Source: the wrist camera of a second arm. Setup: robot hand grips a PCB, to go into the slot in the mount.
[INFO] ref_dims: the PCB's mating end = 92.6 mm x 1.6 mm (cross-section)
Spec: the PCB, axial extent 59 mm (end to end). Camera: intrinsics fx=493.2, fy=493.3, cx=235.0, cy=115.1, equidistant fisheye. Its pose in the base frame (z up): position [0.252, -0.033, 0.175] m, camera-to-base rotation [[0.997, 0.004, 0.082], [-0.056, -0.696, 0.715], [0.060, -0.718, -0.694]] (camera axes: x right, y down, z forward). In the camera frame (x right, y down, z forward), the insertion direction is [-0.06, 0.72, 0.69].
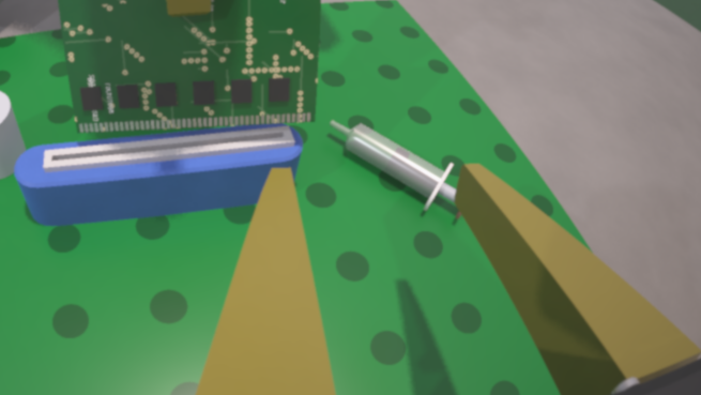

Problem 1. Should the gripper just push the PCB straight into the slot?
Not yet. Swing the PCB's back end 2° right and 18° toward the camera, pivoting on its bottom. Roll it 7° counterclockwise, as seen from its back end. Shift the PCB 10.4 mm left and 2.1 mm toward the camera. Then slide it straight in.

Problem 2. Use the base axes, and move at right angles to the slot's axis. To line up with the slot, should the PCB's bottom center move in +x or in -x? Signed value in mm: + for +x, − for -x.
-10.3

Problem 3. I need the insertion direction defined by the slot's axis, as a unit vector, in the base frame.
[0.00, 0.00, -1.00]

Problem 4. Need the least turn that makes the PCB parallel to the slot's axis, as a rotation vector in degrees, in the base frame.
[18, 3, 0]

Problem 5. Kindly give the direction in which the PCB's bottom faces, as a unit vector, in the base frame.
[0.05, -0.31, -0.95]

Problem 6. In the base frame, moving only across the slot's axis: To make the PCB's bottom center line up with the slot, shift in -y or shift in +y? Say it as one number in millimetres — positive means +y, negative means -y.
-2.4

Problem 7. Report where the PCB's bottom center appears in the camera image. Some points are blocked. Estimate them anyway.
[195, 126]

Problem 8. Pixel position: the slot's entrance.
[169, 146]

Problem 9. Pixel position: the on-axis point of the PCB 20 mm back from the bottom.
[193, 78]

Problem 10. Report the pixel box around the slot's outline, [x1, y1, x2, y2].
[54, 132, 282, 160]

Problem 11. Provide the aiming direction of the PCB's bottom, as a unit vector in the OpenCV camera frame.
[0.01, 0.90, 0.44]

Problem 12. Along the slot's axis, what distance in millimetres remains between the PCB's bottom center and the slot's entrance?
8.6 mm

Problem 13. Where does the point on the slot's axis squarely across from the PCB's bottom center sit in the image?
[168, 131]

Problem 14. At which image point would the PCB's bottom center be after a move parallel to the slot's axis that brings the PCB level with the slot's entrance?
[195, 142]
